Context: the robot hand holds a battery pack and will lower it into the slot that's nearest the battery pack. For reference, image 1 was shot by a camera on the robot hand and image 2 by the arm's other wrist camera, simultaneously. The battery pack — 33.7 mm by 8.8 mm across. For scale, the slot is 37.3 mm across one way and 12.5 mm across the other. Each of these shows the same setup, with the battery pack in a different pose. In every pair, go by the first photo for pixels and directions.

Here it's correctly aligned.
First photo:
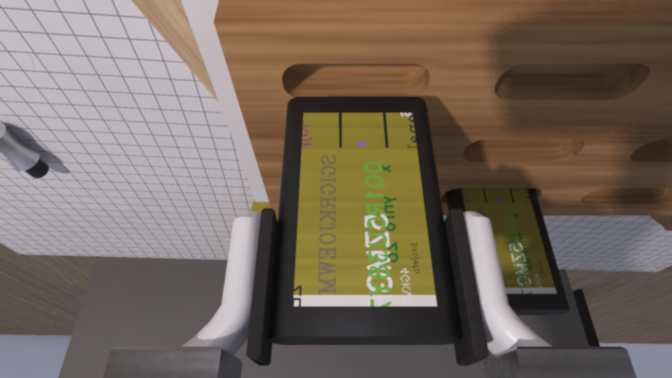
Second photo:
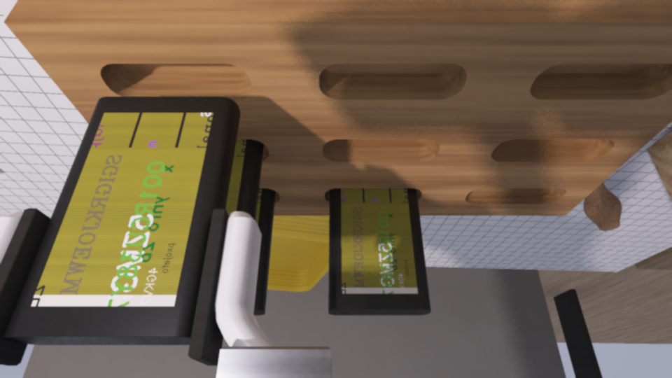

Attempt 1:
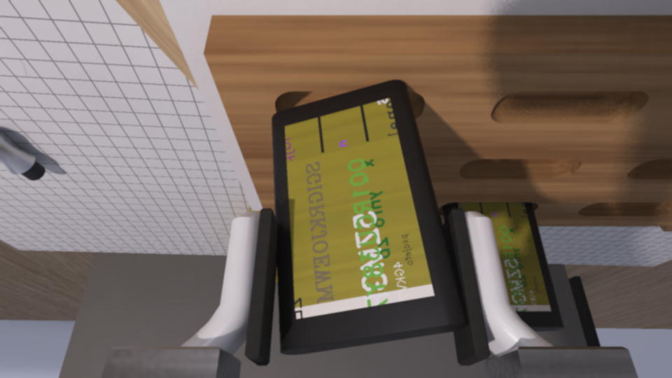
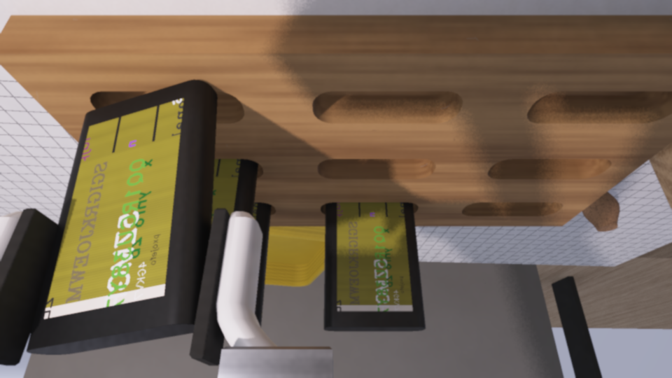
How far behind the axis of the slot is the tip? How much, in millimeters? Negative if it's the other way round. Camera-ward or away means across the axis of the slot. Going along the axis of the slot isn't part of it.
-3

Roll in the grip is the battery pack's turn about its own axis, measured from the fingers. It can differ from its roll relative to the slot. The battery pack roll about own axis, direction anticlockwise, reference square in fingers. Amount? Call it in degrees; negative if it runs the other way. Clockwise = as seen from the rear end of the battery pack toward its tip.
16
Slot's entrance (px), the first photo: (349, 108)
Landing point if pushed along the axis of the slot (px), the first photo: (338, 100)
